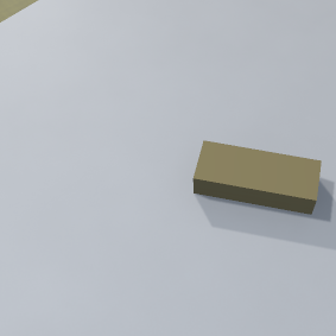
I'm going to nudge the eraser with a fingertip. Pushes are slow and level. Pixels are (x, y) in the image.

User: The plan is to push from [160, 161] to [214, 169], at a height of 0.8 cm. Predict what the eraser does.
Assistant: It slides along with almost no turn.
